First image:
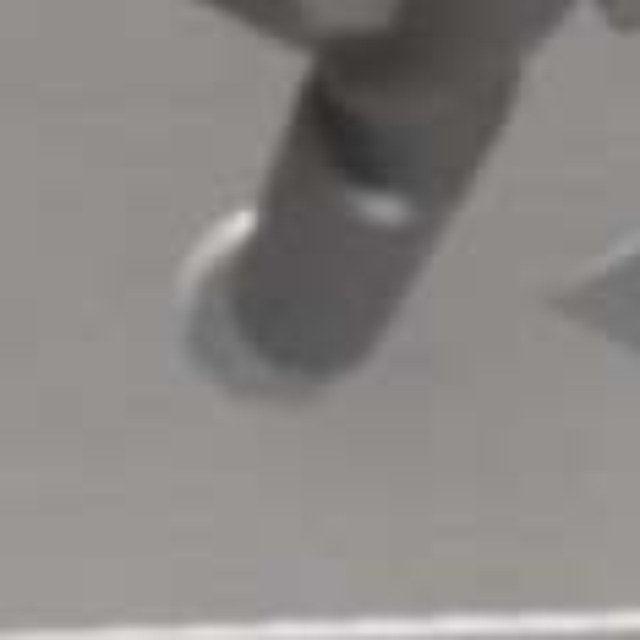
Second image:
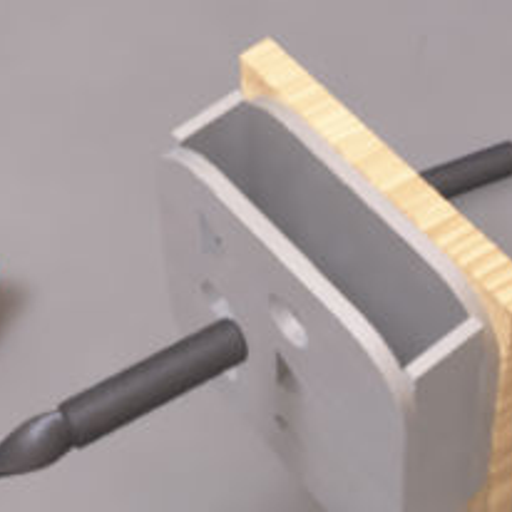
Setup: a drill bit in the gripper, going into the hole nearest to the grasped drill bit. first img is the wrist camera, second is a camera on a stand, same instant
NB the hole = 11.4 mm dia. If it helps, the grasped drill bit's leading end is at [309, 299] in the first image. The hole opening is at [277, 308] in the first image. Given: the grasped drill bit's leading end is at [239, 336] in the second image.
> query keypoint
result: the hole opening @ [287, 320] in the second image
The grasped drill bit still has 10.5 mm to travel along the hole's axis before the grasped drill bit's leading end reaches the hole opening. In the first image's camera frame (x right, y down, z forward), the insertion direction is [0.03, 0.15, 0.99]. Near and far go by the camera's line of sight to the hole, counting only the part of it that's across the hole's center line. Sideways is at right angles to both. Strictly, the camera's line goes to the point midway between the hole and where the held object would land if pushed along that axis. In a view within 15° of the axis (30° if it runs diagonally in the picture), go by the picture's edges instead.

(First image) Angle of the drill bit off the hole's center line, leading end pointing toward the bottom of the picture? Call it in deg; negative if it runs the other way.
+1

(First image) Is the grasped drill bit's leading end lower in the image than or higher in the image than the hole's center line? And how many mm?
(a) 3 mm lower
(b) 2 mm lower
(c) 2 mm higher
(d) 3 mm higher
b

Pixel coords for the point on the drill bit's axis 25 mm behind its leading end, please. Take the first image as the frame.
[359, 194]

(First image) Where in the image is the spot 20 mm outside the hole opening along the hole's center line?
[256, 235]

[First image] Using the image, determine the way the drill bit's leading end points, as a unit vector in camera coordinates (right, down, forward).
[-0.12, 0.17, 0.98]

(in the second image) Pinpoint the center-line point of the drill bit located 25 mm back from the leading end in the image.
[130, 394]

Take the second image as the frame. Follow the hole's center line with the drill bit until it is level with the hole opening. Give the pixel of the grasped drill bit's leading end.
[279, 307]

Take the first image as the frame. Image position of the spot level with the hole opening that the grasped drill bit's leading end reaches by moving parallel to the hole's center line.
[318, 335]
